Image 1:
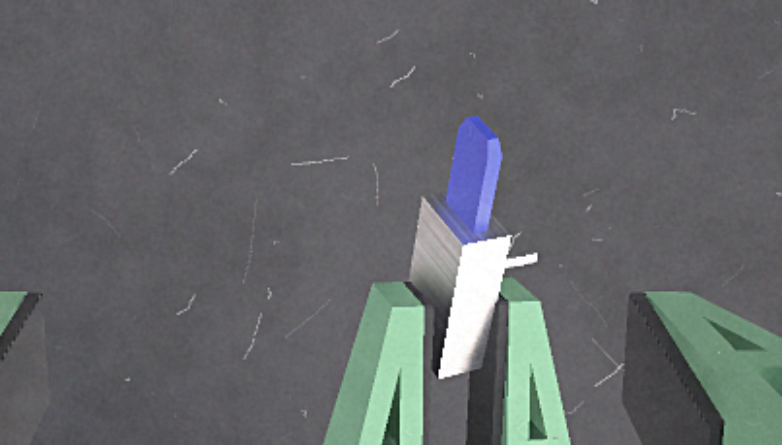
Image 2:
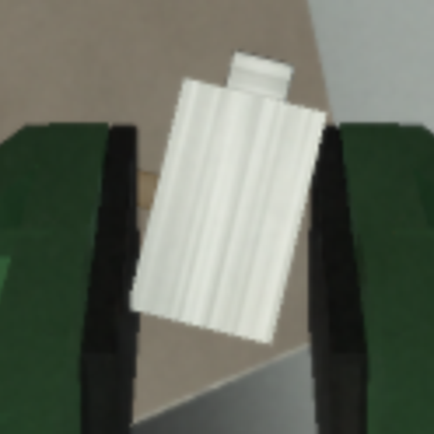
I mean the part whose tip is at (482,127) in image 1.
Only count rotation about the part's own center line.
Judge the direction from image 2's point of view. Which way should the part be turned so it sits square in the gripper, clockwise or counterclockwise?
Counterclockwise
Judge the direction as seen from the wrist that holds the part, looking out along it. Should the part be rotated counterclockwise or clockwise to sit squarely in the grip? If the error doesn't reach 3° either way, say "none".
Counterclockwise
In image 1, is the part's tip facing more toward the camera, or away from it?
Toward
